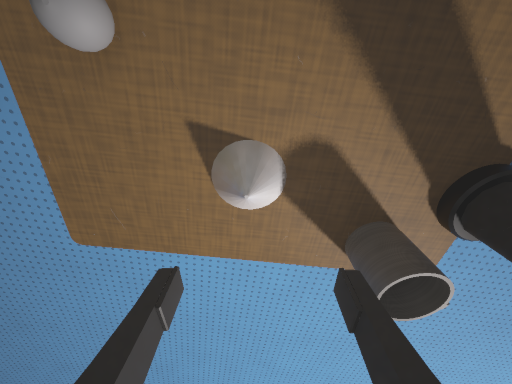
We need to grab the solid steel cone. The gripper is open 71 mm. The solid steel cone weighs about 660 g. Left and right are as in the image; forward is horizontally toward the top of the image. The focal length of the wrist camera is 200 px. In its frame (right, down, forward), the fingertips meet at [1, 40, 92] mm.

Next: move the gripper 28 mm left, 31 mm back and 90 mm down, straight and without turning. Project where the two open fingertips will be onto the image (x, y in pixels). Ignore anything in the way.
[191, 219] and [266, 219]

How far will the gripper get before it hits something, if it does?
All the way

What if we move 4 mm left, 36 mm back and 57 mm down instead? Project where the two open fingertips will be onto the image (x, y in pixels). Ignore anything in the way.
[208, 248] and [297, 249]

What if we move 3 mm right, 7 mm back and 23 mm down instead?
[203, 252] and [325, 253]
